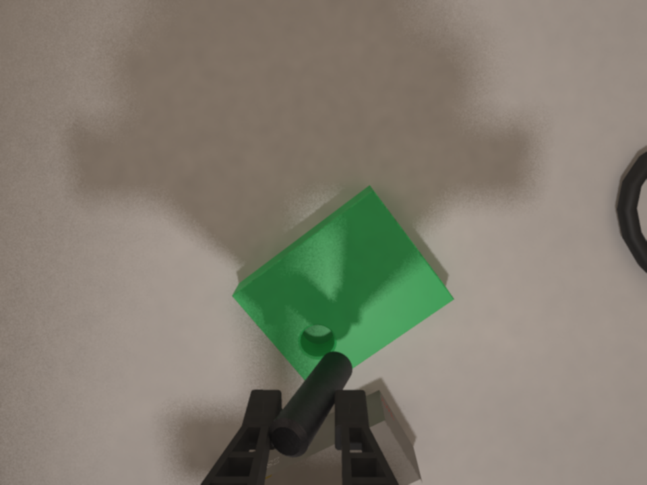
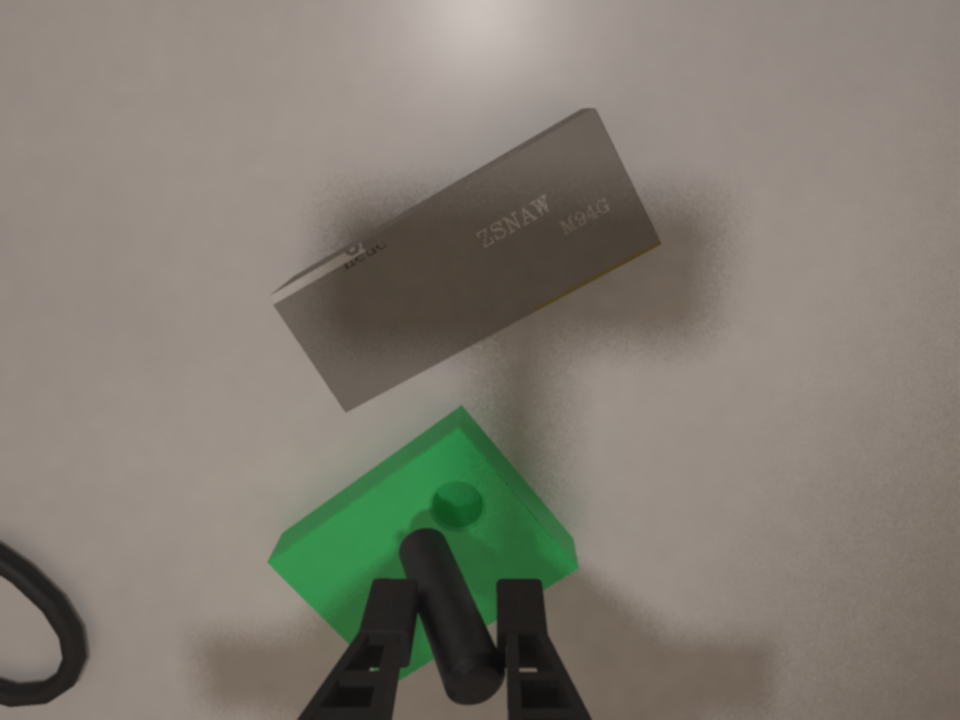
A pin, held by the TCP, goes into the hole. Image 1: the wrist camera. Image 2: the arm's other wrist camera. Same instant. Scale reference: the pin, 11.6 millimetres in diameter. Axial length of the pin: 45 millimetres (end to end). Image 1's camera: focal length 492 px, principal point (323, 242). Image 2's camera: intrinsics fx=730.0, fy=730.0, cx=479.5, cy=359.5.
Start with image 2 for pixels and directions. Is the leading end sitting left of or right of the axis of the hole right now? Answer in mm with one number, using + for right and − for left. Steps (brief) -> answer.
Leading end at (421, 545), hole at (457, 506)
Gap along the axis ≈ 17.9 mm
Pushed straight in, it lands at (428, 506)
Its miss has a component of 29.1 px left
Scale that way ≈ 3.88 px/mm
Offset = 29.1 / 3.88 = 7.5 mm
Answer: -7.5
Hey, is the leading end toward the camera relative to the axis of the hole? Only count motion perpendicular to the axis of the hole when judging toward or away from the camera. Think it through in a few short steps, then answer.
Image 2: leading end at (421, 545), hole at (457, 506)
Image 1: leading end at (337, 364), hole at (317, 341)
Let g be the gap along the axis, d the offset away from image 2's camera, and s the offset to the right in image 2
s ≈ -7.5 mm
In image 2 it looks 9.7 mm out along the axis: 0.5 g + 0.86 d + 0.03 s = 9.7
In image 1 it looks 7.4 mm out along the axis: 0.43 g - 0.9 d - 0.07 s = 7.4
Solving: g = 18.1 mm, d = 1.0 mm
Answer: no
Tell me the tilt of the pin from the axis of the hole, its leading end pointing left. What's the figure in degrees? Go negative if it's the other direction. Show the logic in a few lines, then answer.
Leading end at (421, 545)
30 mm back along its center line: (455, 629)
If it were straight, that would be at (407, 631)
The difference has a component of 47.7 px right
At about 5.08 px/mm, that's 47.7 / 5.08 = 9.4 mm
Its rear end leans asin(9.4 / 30) = 18° that way, so its leading end points left
Answer: 18
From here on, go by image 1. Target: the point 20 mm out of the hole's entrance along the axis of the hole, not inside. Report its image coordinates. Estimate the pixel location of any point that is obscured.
(315, 367)
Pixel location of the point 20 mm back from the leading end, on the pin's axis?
(318, 393)
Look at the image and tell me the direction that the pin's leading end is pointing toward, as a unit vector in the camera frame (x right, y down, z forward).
[0.33, -0.21, 0.92]
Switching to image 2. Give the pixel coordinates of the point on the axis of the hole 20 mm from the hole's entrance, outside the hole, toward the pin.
(453, 551)
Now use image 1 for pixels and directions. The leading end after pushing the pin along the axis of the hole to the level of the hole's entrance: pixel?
(337, 342)
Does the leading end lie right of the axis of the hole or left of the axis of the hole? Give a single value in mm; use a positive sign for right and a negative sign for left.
7.6
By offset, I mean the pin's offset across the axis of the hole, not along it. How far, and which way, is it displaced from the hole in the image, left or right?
7.6 mm right
